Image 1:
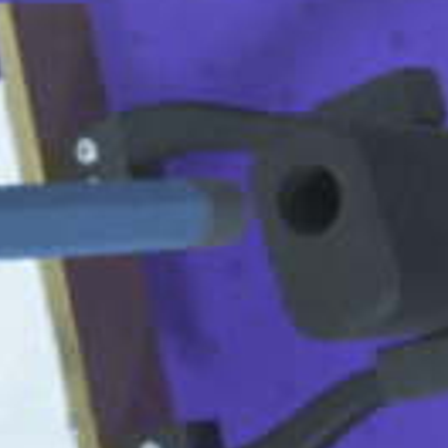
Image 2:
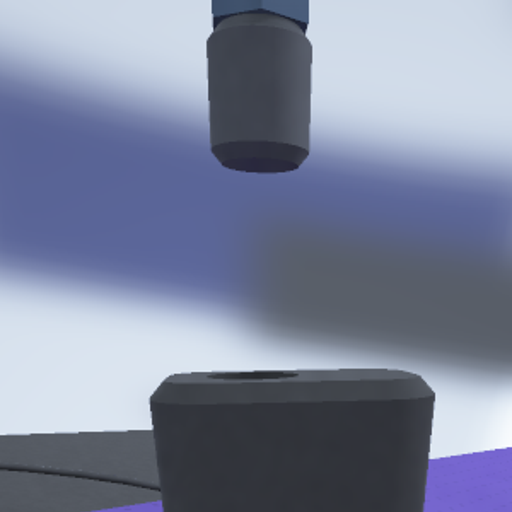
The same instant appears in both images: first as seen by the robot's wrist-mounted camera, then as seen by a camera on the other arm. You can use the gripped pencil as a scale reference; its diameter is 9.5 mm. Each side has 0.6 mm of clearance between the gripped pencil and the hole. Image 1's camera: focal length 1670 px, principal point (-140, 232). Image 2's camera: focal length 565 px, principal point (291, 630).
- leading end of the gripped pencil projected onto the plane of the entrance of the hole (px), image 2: (266, 376)

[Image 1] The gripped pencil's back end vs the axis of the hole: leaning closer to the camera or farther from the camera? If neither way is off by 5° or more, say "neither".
neither
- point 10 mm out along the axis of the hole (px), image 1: (266, 198)
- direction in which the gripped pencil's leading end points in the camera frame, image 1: [0.77, -0.04, 0.64]
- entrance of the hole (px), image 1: (308, 199)
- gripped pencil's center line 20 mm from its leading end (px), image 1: (127, 216)
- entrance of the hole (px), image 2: (252, 375)
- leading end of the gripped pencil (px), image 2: (260, 165)
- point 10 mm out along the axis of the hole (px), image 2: (248, 273)
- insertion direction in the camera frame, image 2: [0.01, 0.88, 0.48]
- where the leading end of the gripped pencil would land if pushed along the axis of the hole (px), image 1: (304, 212)
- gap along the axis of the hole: 19 mm
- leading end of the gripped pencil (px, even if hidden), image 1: (224, 211)
